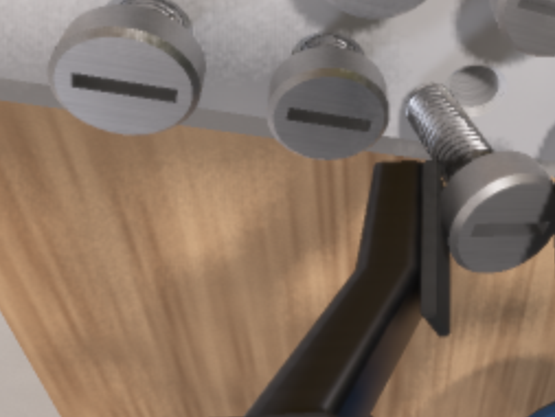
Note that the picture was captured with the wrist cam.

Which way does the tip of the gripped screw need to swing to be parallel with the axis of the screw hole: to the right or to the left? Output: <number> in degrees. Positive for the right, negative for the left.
12.5
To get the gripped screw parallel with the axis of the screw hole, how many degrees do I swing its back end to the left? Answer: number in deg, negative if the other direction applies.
12.5
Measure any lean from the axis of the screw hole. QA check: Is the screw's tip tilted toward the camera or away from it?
The tip is tilted 3.4° away from the camera.
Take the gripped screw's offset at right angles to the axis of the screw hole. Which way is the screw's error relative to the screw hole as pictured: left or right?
Left
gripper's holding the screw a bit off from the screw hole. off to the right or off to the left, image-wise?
to the left
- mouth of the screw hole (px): [475, 91]
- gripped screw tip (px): [428, 104]
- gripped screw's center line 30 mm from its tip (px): [489, 196]
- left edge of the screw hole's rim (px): [450, 97]
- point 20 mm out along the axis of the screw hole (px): [496, 159]
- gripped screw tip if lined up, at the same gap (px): [476, 94]
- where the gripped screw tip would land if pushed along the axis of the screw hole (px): [427, 100]
